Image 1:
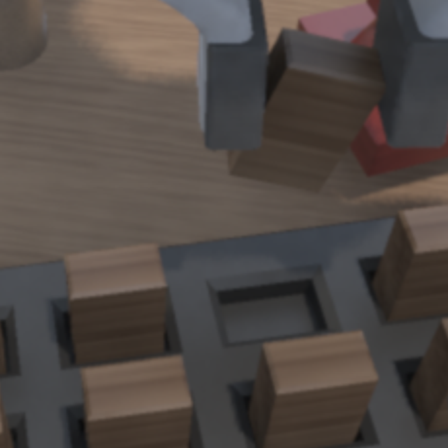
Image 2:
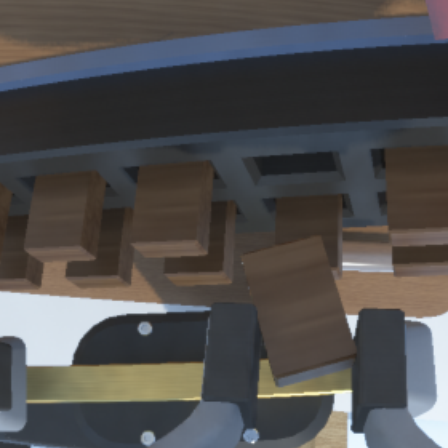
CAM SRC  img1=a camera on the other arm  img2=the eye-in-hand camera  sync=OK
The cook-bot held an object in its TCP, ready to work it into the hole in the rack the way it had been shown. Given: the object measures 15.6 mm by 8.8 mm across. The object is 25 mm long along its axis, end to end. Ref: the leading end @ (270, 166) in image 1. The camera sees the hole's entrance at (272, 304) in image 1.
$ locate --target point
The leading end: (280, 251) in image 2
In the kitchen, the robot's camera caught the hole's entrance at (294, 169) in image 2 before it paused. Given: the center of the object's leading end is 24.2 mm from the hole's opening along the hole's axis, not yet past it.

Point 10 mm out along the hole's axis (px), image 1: (279, 273)
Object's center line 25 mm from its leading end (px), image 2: (316, 371)
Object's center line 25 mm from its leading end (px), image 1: (335, 56)
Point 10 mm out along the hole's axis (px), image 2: (293, 210)
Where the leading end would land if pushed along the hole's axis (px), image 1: (255, 250)

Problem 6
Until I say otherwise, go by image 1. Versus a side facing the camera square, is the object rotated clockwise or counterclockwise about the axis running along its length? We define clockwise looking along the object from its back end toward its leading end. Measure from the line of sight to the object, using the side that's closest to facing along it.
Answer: Counterclockwise
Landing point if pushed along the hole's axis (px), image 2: (283, 143)

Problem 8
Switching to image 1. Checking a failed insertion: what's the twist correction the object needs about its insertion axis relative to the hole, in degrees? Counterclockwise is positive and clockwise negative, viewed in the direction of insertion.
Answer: 10°

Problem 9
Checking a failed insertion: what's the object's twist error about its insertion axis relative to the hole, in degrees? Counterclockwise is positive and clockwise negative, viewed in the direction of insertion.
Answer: -10°
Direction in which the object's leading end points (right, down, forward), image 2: [-0.28, -0.88, 0.39]
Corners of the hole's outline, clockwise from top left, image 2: (250, 160), (331, 155), (337, 178), (261, 182)

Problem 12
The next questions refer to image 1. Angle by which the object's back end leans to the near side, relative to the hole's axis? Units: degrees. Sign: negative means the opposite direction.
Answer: -7

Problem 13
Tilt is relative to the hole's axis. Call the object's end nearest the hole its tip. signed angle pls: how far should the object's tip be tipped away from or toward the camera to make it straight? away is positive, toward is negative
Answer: +7°

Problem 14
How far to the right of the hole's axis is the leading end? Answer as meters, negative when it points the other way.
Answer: -0.0048

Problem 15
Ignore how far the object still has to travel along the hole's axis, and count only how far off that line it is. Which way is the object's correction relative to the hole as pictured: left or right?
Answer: Right

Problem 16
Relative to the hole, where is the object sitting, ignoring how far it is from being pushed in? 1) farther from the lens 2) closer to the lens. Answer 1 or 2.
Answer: 1

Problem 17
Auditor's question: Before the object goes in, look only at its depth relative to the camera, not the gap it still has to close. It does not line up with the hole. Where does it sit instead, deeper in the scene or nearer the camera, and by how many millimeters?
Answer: Deeper in the scene, 11.1 mm

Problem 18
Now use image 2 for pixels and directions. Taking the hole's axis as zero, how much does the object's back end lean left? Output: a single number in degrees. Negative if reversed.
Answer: -16

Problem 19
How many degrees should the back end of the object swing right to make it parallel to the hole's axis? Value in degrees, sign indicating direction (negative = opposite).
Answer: -16
